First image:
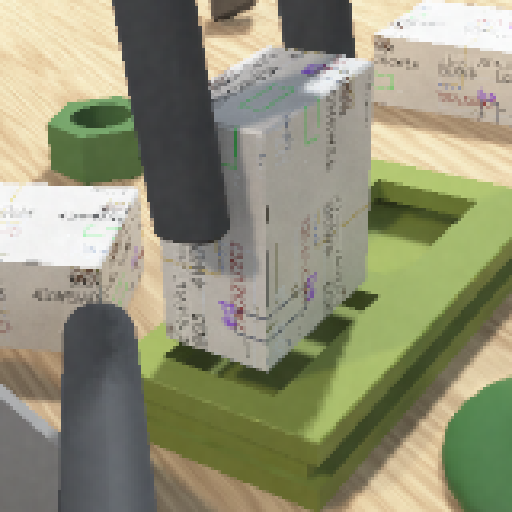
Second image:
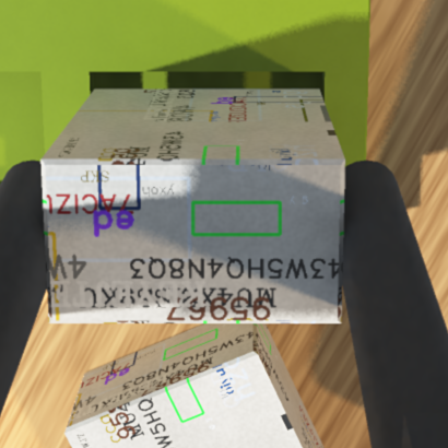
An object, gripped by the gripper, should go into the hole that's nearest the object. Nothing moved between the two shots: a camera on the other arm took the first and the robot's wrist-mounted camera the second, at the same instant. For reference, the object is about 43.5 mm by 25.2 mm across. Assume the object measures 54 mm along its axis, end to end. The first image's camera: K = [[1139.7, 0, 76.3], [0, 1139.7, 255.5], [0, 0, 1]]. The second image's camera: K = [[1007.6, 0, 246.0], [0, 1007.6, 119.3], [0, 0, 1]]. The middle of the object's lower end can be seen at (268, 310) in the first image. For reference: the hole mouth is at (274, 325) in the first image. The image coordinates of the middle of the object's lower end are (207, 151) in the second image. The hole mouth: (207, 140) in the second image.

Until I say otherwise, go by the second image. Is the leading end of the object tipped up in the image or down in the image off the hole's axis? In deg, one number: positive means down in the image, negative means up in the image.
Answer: 0

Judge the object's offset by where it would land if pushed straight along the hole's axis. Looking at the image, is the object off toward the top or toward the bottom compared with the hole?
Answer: It's off toward the bottom of the image.

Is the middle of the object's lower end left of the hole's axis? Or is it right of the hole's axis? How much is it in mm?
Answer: right, 0.1 mm
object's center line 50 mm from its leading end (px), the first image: (266, 100)
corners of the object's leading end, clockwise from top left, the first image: (170, 338), (271, 257), (362, 283), (265, 372)
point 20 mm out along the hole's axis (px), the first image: (273, 247)
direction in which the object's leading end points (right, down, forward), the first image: [0.09, 0.87, 0.48]
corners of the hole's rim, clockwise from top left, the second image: (89, 71), (324, 71), (322, 207), (94, 207)
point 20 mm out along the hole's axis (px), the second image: (203, 167)
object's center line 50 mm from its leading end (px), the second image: (195, 236)
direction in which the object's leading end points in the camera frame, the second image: [0.00, -0.22, 0.98]
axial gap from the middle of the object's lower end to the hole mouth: 3.7 mm
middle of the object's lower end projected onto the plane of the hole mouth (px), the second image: (208, 146)
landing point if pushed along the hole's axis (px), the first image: (269, 323)

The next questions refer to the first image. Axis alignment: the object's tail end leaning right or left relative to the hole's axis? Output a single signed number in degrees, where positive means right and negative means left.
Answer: 0

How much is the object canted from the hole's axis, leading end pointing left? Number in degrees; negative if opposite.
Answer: 0
